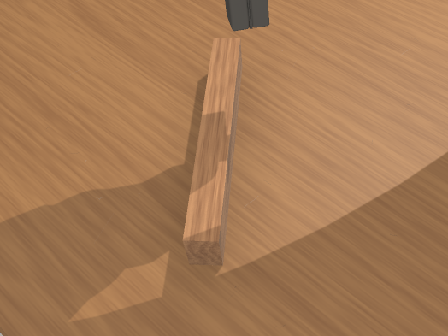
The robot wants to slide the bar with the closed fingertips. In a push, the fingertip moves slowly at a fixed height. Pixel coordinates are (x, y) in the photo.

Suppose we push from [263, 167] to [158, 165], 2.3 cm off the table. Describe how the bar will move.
It slides, and turns clockwise by about 35° (seen from above).
